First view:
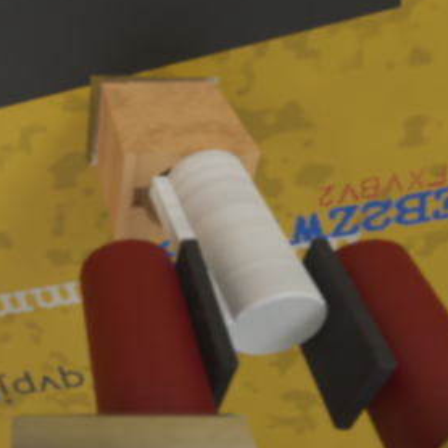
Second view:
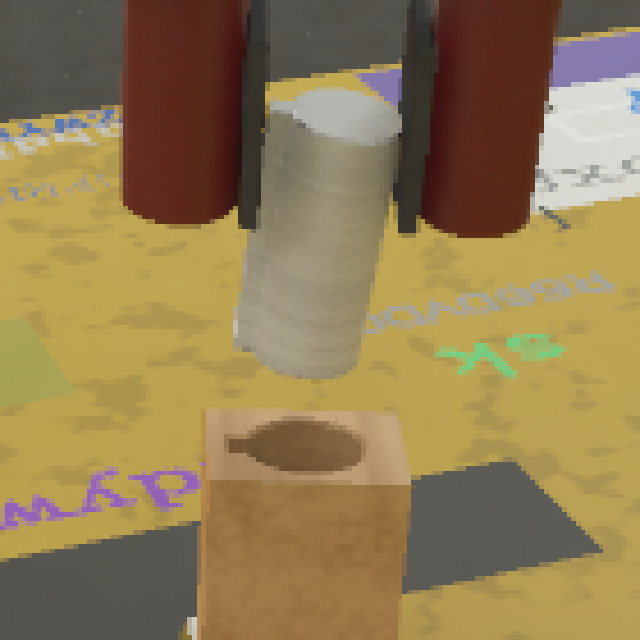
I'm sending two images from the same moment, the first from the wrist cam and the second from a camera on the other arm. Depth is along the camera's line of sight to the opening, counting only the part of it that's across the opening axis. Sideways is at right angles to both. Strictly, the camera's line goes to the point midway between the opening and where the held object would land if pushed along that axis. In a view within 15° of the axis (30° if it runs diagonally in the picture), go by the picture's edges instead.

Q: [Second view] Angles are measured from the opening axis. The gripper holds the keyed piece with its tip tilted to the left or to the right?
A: The tip is tilted to the left.
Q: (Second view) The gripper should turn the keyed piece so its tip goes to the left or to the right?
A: So the tip goes to the right.
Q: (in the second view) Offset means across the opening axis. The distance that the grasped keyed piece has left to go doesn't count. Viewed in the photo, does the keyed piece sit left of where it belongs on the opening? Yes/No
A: Yes
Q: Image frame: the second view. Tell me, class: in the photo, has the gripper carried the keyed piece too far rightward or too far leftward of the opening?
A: It has carried it too far leftward.
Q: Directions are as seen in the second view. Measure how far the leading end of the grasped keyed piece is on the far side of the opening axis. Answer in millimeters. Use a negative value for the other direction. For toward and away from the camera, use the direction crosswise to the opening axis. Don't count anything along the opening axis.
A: 9.3
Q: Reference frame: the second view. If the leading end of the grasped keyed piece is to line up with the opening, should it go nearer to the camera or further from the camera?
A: nearer
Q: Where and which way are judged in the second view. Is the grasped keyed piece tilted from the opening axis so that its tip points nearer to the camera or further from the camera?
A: further
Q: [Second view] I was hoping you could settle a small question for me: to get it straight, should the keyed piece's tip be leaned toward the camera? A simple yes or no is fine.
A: Yes
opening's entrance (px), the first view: (184, 198)
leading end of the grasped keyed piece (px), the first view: (201, 180)
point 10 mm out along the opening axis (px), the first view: (197, 229)
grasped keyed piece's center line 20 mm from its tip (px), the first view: (245, 265)
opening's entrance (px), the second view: (305, 445)
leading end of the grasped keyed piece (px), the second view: (303, 352)
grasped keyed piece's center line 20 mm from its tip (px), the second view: (330, 205)
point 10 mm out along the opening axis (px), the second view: (310, 370)
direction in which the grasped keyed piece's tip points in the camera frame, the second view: [-0.14, 0.72, 0.68]
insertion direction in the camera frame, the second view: [-0.04, 0.80, 0.59]
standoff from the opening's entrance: 8.2 mm
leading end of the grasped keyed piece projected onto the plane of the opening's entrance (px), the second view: (299, 413)
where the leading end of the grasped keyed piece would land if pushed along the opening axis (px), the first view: (190, 156)
